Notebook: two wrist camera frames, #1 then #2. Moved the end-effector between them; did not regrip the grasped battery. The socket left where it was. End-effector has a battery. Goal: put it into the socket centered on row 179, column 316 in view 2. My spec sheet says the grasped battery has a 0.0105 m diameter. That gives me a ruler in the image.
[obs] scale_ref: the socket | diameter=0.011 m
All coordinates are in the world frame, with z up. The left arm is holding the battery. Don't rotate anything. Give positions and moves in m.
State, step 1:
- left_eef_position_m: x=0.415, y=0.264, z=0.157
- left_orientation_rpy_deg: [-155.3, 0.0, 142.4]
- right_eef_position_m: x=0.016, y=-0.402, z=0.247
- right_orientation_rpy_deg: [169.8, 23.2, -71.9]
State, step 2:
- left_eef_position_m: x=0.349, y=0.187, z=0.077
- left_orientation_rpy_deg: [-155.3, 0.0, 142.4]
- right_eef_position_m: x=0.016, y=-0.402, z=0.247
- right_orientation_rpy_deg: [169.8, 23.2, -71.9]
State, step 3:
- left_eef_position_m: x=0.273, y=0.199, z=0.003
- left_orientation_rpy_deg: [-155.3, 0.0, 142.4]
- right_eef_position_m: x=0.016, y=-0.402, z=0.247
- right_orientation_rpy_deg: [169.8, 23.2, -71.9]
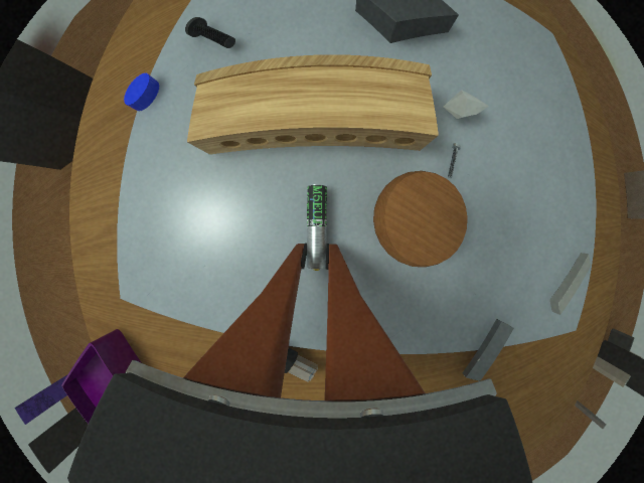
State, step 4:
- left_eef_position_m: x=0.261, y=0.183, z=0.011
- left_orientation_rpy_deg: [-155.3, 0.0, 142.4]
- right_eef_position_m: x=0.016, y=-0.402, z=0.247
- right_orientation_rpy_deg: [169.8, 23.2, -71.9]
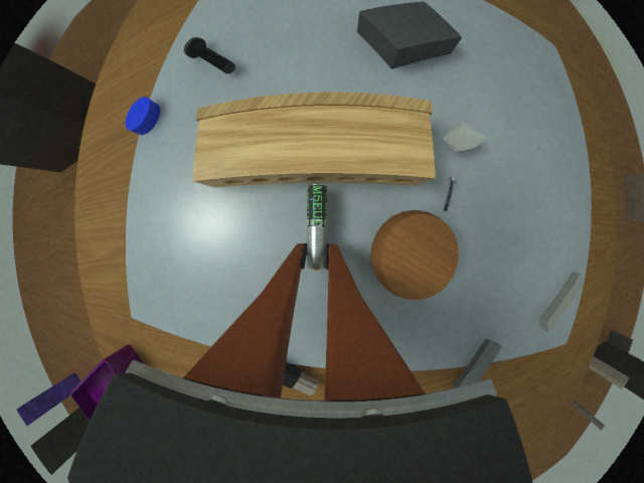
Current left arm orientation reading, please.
[-155.3, 0.0, 142.4]
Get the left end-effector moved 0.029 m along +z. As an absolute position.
x=0.261, y=0.183, z=0.040
